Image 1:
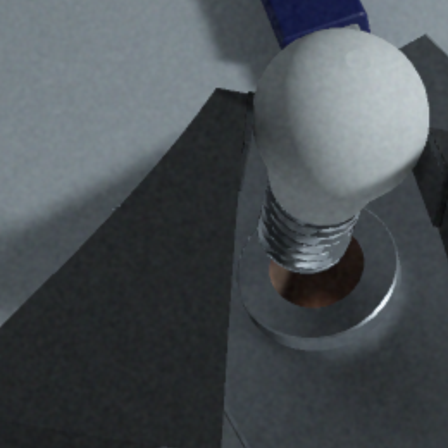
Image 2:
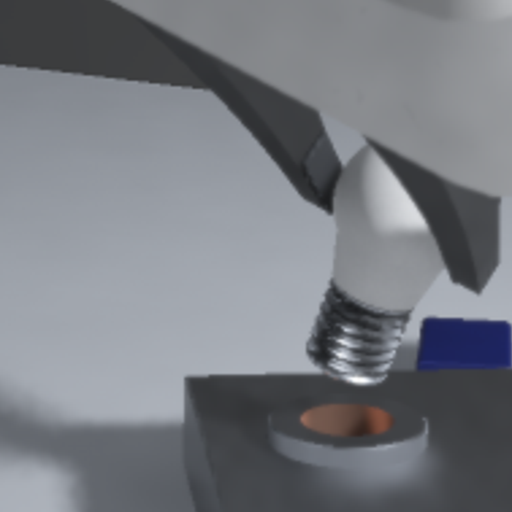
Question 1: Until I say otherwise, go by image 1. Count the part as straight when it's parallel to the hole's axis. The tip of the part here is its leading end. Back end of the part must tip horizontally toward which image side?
Left
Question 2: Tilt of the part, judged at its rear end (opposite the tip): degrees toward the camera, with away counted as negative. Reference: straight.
7°
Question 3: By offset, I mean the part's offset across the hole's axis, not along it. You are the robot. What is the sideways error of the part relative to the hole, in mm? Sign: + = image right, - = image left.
-1 mm
